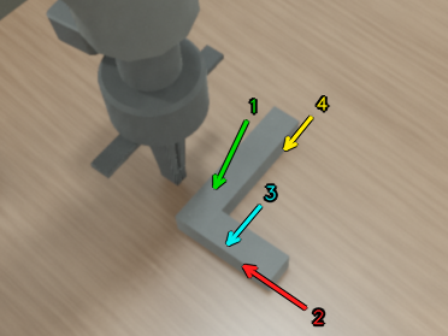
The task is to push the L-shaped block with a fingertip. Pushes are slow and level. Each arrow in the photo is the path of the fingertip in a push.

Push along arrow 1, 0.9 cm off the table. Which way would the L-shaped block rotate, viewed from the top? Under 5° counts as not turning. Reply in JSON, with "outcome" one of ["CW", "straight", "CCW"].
{"outcome": "straight"}
